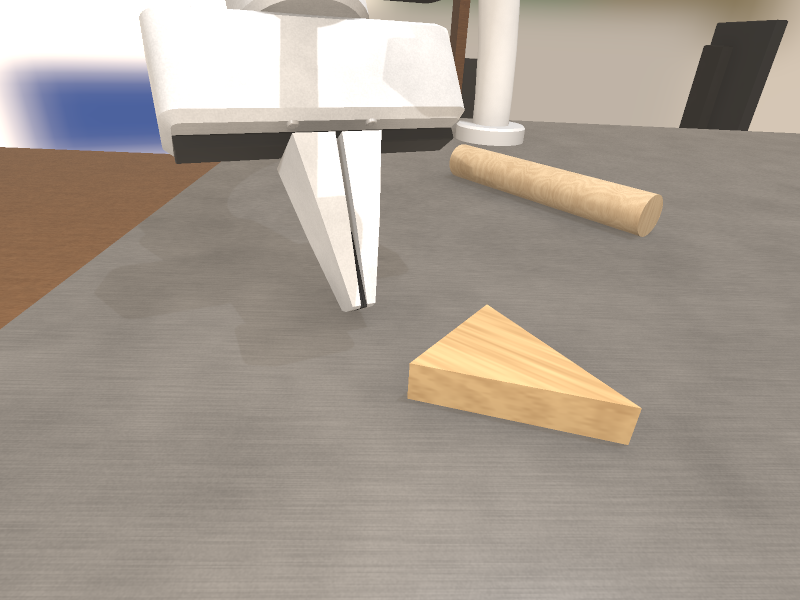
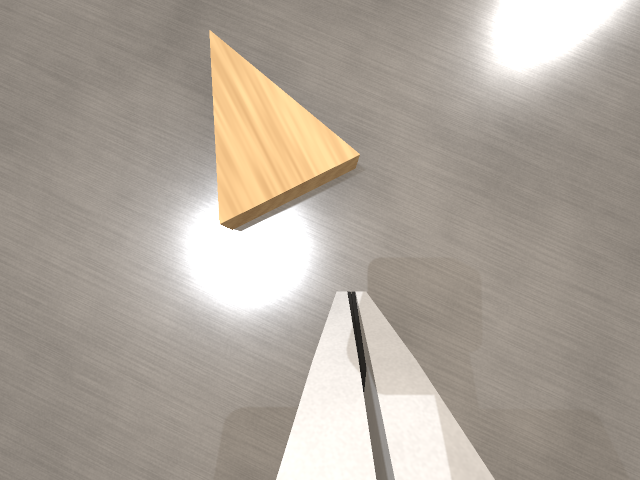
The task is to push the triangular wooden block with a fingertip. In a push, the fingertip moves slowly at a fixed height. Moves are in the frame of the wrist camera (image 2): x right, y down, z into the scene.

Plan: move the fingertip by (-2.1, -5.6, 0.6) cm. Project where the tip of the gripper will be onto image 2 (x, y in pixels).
(294, 157)

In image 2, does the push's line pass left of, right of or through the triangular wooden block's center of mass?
Right of it

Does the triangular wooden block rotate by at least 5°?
Yes
